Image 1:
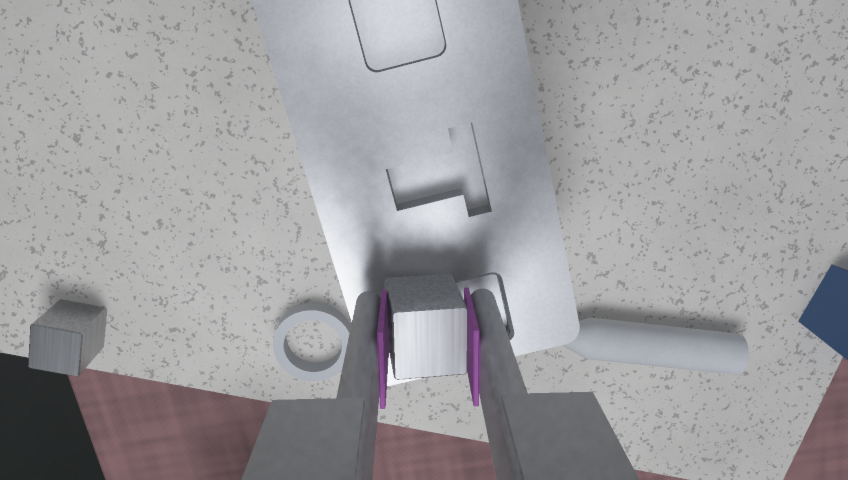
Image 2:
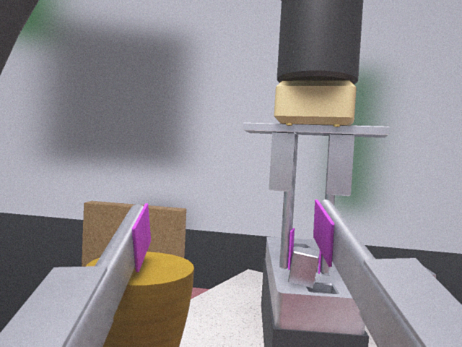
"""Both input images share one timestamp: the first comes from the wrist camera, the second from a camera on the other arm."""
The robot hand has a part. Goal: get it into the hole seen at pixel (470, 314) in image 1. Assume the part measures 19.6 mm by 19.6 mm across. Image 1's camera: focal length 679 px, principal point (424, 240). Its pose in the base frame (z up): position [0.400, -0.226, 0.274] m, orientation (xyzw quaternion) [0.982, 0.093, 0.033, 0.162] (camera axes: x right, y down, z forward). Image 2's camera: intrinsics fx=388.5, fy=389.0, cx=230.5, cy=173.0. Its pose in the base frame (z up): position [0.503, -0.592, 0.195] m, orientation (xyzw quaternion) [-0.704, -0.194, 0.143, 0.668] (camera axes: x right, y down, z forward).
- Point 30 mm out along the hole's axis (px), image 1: (482, 366)
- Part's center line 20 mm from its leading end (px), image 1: (428, 337)
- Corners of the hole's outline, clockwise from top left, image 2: (305, 281), (332, 283), (338, 293), (309, 291)
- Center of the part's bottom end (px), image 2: (301, 281)
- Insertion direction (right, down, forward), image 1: [-0.04, -0.32, 0.95]
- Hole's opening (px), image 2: (321, 287)
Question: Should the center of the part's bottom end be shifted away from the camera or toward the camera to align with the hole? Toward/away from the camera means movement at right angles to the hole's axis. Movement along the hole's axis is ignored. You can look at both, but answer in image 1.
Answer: Away
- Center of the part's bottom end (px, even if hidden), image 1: (418, 306)
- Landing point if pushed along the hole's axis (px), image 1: (418, 305)
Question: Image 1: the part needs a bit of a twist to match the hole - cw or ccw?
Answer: ccw
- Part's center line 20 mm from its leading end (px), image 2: (306, 256)
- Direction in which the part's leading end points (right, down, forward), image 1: [-0.13, -0.30, 0.94]
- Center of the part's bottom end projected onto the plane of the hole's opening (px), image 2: (301, 283)
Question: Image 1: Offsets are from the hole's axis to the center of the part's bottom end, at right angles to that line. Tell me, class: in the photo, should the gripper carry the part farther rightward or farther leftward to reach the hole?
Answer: It should carry it farther rightward.
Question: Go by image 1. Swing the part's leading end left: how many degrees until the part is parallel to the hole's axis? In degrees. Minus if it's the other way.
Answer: -6
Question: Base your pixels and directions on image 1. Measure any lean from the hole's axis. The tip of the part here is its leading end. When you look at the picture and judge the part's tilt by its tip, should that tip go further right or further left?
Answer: The tip should go further right.
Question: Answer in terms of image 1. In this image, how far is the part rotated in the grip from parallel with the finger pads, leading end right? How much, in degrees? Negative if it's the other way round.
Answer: -6
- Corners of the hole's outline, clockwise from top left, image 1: (427, 291), (497, 274), (512, 337), (443, 353)
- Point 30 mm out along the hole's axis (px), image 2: (324, 248)
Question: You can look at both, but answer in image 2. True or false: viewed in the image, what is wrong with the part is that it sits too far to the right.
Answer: False
